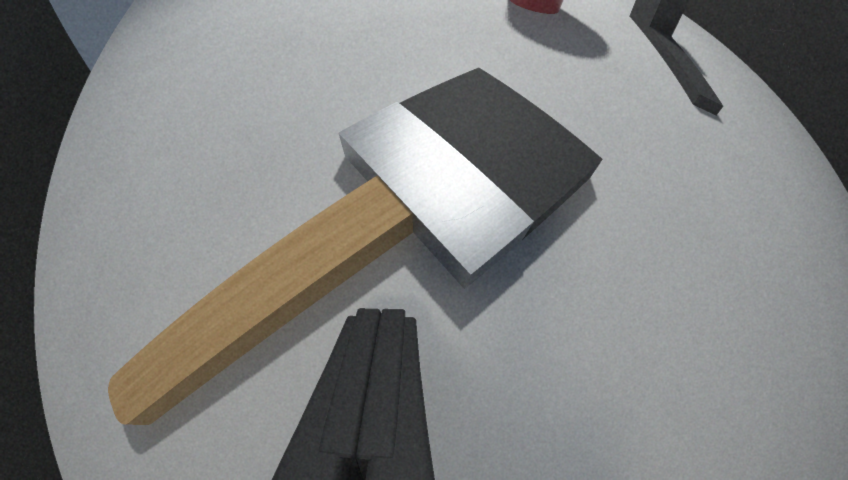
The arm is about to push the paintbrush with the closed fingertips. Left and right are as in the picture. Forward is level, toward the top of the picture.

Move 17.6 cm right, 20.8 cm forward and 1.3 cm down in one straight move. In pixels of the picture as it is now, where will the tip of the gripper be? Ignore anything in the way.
(627, 48)

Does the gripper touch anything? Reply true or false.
true

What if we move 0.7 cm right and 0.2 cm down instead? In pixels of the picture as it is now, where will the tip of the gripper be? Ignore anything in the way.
(408, 334)

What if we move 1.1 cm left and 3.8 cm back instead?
(339, 471)

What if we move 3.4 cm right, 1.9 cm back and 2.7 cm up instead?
(552, 404)
